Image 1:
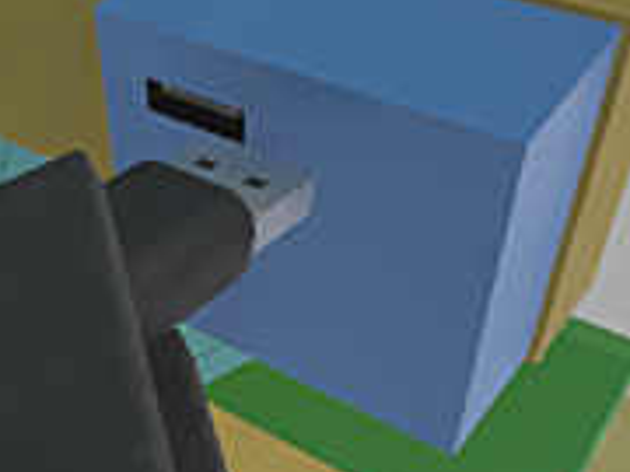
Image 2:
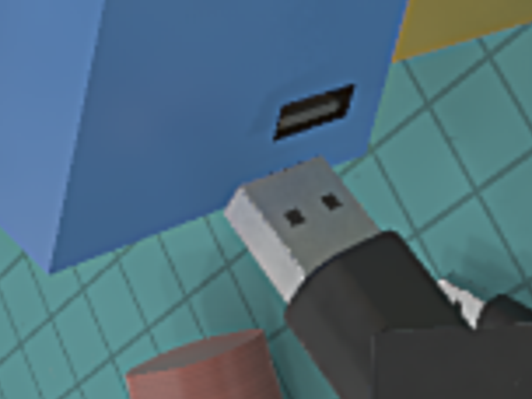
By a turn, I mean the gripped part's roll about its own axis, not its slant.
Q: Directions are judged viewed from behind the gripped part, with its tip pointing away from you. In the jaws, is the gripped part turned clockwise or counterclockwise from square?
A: Clockwise
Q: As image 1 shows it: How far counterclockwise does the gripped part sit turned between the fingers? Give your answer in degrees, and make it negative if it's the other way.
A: -17
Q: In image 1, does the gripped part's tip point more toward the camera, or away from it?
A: Away
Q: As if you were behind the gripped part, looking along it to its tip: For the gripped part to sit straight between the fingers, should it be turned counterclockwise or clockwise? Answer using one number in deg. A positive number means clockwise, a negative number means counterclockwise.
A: -17
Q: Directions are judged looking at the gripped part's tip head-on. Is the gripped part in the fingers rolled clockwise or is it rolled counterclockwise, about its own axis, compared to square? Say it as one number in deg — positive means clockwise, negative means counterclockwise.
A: -17
